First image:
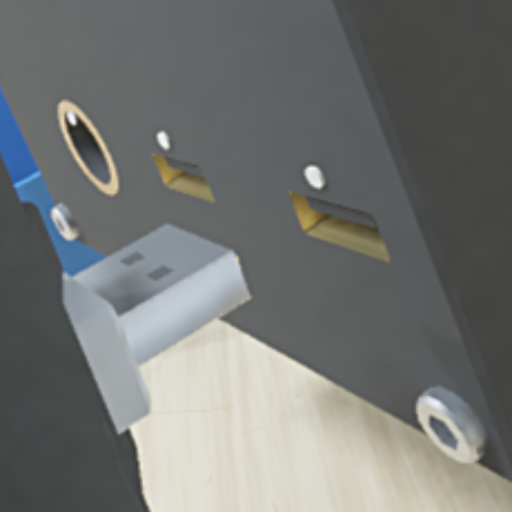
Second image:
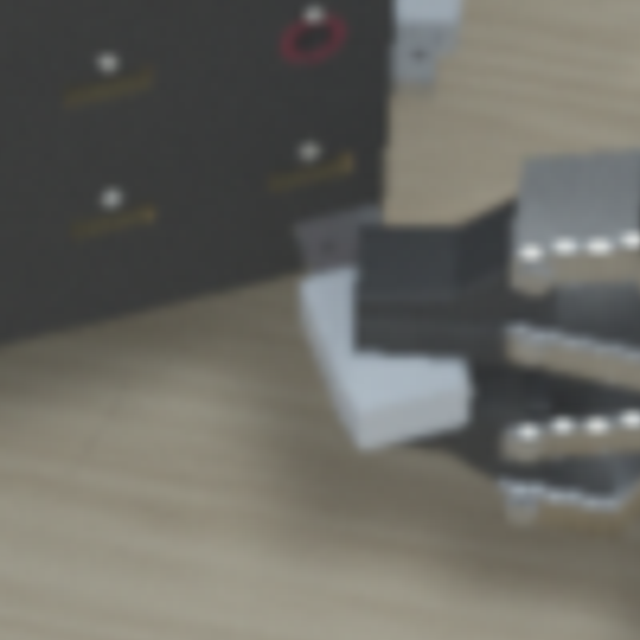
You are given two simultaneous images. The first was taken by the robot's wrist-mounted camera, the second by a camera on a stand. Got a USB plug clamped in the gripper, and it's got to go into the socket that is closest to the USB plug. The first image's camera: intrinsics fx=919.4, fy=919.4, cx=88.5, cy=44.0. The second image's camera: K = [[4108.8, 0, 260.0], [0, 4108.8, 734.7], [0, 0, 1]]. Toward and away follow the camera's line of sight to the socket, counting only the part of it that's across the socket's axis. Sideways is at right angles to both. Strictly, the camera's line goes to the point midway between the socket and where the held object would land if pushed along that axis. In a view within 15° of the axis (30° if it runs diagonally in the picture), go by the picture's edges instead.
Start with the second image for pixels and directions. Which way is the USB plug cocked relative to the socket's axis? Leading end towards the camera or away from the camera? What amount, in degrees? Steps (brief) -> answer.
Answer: Leading end at (334, 223)
30 mm back along its center line: (399, 381)
If it were straight, that would be at (401, 387)
The difference has a component of 6.1 px towards the camera
At about 3.94 px/mm, that's 6.1 / 3.94 = 1.5 mm
Its tail end leans asin(1.5 / 30) = 3° that way, so its leading end points away from the camera
So: 3 deg away
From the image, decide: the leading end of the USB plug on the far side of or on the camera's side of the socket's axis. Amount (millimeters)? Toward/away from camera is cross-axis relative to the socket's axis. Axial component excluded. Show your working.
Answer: The second image: leading end at (334, 223), socket at (308, 173)
The first image: leading end at (208, 257), socket at (336, 224)
Let g be the gap along the axis, d the offset away from the second image's camera, and s the offset to the right in the second image
s ≈ 0.8 mm
In the second image it looks 8.0 mm out along the axis: 0.81 g + 0.59 d = 8.0
In the first image it looks -3.9 mm across the axis (down is positive): 0.96 d + 0.26 s = -3.9
Solving: g = 13.0 mm, d = -4.3 mm
So: 4.3 mm to the camera's side
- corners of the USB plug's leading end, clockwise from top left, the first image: (168, 222), (235, 249), (253, 297), (184, 264)
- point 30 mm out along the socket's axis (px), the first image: (69, 410)
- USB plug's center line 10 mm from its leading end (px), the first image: (112, 313)
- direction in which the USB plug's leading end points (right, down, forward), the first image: [0.85, -0.40, 0.35]
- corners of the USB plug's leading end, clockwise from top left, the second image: (294, 223), (375, 203), (374, 224), (294, 243)
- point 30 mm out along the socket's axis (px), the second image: (373, 333)
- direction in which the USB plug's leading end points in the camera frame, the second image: [-0.29, -0.80, 0.53]
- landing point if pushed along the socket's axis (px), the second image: (306, 154)
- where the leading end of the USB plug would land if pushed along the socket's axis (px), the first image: (317, 184)
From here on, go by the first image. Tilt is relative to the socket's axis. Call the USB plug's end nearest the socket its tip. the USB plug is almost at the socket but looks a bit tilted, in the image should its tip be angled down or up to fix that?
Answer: its tip should be angled up.
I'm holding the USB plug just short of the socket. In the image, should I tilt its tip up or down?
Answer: Up
